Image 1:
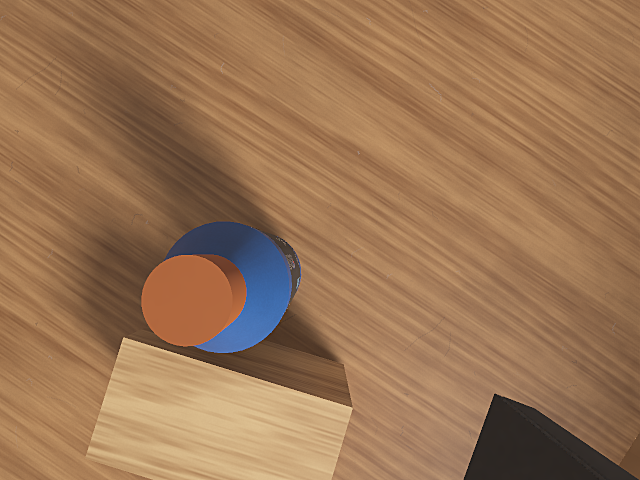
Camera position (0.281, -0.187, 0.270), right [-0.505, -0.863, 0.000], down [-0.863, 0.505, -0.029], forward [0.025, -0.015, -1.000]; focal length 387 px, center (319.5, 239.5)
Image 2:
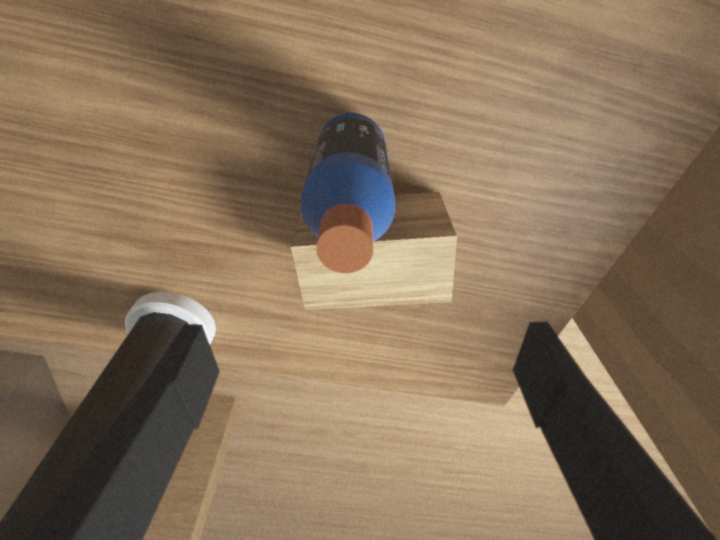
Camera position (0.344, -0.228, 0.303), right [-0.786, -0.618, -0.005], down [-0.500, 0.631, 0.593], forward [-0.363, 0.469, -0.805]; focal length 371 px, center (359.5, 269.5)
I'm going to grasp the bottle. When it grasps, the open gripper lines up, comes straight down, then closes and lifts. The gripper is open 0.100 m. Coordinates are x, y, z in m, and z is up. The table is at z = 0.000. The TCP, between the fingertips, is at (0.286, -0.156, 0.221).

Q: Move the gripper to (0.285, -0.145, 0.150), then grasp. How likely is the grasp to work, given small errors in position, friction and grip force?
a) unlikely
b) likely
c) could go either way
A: c

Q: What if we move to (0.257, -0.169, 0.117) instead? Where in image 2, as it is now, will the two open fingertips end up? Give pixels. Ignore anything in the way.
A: (329, 217) and (508, 216)

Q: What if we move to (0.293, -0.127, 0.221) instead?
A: (160, 384) and (441, 383)
